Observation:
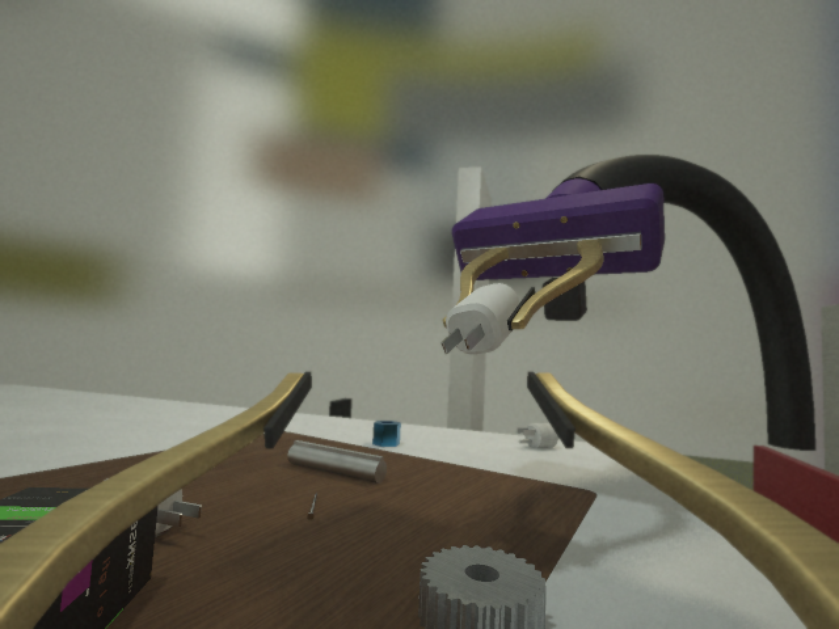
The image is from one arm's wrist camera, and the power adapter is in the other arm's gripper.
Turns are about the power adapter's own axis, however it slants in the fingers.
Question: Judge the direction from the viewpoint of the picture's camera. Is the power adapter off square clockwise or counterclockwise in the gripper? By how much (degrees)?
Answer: 11° counterclockwise
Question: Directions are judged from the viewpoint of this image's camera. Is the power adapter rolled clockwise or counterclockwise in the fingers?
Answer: Counterclockwise
